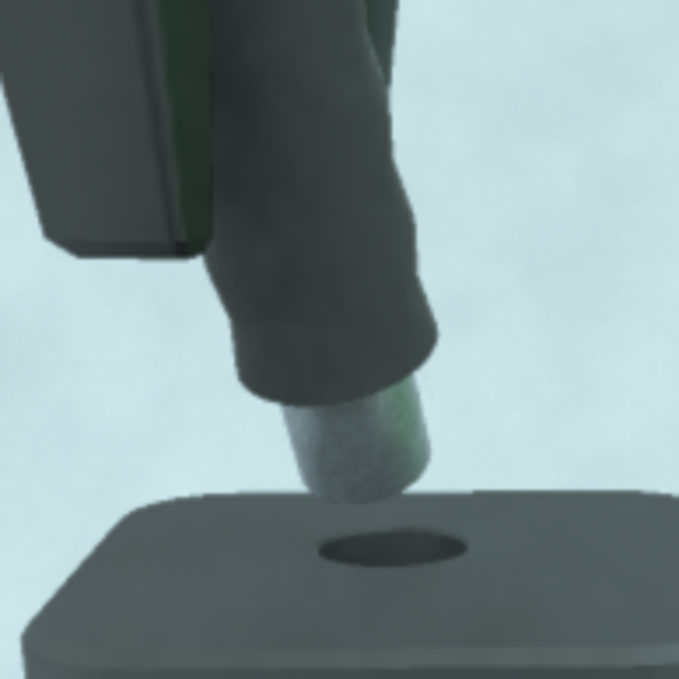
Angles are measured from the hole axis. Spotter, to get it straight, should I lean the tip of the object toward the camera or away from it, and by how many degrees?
Toward the camera, 21°

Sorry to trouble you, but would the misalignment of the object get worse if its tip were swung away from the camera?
Yes

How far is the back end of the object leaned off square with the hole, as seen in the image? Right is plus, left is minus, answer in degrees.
-10°

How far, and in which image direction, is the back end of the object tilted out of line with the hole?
10° to the left

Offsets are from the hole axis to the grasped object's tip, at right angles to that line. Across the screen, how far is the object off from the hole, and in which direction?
1.6 mm to the left

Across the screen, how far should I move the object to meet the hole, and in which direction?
1.6 mm to the right
